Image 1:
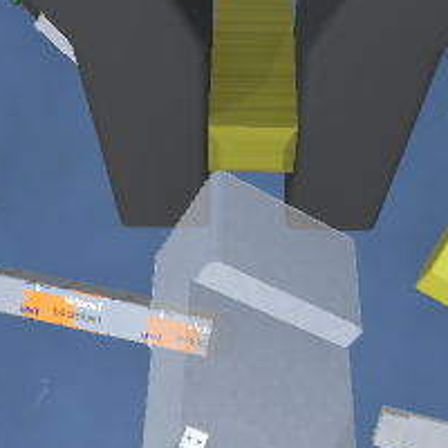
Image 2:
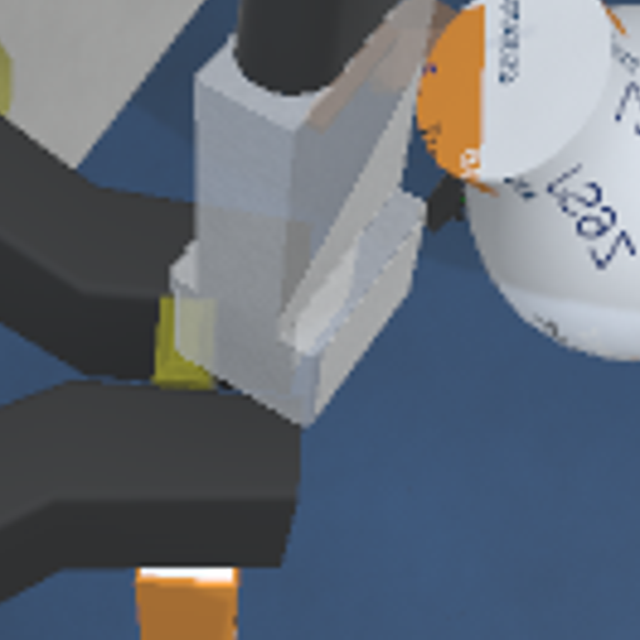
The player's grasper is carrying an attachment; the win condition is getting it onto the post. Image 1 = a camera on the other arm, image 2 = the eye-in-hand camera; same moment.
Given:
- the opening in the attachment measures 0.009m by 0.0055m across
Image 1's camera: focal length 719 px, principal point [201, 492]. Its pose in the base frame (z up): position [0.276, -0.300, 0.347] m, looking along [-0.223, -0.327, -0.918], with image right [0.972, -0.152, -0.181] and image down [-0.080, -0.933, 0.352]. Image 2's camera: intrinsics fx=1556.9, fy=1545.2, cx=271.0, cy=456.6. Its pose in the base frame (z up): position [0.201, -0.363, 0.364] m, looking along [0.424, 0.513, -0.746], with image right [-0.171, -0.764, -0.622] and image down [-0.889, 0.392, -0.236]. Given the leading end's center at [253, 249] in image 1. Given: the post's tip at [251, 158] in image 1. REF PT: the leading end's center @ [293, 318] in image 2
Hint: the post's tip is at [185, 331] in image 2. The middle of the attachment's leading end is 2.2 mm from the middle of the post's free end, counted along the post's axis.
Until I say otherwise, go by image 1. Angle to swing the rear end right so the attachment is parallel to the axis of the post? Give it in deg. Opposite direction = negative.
0.1
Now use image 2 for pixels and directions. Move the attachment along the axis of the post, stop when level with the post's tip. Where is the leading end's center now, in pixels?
[292, 331]
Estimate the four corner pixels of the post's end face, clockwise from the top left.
[173, 300], [201, 302], [196, 362], [168, 360]
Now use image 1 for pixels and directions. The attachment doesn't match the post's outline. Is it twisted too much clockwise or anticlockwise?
clockwise
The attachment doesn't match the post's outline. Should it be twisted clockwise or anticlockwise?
anticlockwise
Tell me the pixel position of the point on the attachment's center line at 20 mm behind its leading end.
[252, 405]
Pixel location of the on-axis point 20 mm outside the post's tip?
[250, 318]
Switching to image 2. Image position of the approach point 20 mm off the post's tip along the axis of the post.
[181, 194]
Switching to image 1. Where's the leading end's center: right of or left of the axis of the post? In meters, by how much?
Right, 0.0002 m
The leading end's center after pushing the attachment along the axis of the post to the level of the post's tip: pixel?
[253, 234]
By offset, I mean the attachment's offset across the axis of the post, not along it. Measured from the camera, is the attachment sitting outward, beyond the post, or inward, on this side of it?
Outward
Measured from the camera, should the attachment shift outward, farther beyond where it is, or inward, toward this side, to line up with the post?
Inward
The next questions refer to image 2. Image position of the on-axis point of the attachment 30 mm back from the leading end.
[315, 89]
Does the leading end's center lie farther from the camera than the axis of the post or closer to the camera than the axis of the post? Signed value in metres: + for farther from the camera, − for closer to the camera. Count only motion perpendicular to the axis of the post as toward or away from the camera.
0.0003
